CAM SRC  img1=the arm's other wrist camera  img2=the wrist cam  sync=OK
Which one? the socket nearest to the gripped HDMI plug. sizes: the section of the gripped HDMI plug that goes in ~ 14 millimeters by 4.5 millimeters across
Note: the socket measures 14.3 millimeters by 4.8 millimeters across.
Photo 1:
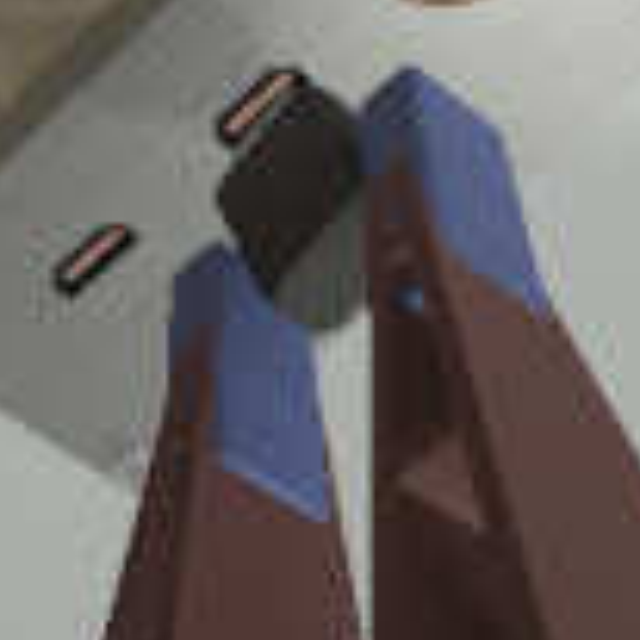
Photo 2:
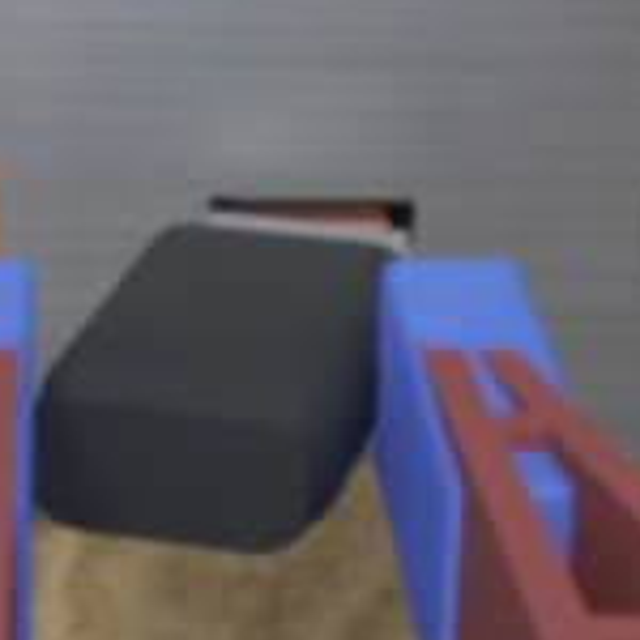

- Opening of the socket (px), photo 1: [258, 106]
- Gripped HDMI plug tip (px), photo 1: [268, 133]
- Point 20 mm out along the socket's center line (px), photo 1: [262, 200]
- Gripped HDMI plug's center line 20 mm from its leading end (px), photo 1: [306, 193]
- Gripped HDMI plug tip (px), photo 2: [310, 250]
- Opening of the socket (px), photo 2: [310, 233]
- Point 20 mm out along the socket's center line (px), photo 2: [335, 335]
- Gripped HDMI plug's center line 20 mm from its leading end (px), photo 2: [241, 357]
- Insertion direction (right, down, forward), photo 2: [0.00, -0.37, 0.93]
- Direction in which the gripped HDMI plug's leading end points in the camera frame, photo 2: [0.30, -0.37, 0.88]
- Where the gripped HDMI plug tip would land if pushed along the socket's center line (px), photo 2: [303, 222]
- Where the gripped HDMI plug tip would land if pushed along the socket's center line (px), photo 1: [267, 107]

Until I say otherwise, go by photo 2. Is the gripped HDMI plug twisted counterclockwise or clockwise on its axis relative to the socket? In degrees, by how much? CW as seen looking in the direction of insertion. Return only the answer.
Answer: 0.8° counterclockwise

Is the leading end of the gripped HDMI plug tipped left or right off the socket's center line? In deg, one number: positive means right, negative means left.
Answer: 17.1

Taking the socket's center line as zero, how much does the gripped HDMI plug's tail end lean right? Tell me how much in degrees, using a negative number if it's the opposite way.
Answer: -17.1

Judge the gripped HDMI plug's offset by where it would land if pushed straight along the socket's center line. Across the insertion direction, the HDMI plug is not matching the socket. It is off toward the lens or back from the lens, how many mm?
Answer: Toward the lens, 1.0 mm.

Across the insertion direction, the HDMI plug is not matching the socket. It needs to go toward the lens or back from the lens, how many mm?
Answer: Back from the lens, 1.0 mm.
